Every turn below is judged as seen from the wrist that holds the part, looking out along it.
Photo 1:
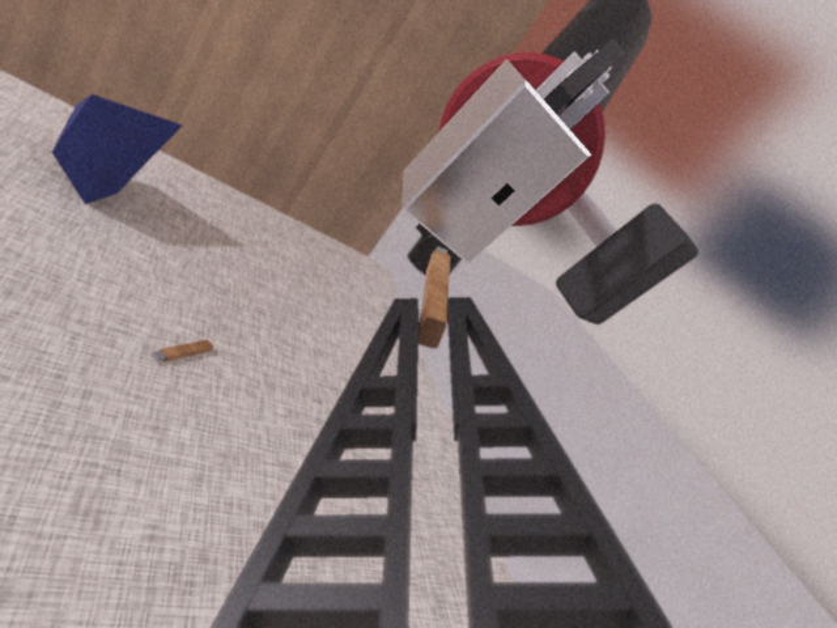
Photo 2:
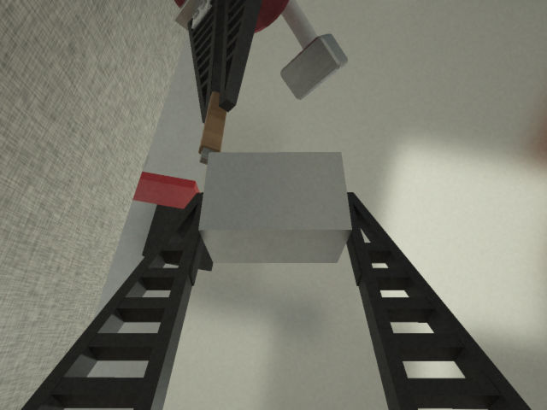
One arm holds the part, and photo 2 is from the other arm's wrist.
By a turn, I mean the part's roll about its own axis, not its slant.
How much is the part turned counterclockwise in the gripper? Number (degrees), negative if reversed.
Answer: -18
